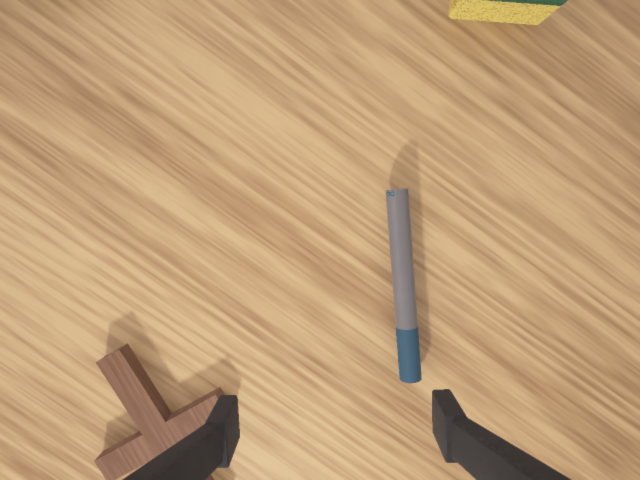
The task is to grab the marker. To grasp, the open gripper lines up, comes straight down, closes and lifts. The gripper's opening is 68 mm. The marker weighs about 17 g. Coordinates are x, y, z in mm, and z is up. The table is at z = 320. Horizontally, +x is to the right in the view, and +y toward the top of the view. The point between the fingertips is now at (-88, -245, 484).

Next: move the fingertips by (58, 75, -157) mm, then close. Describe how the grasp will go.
It's held firmly, and lifts cleanly.
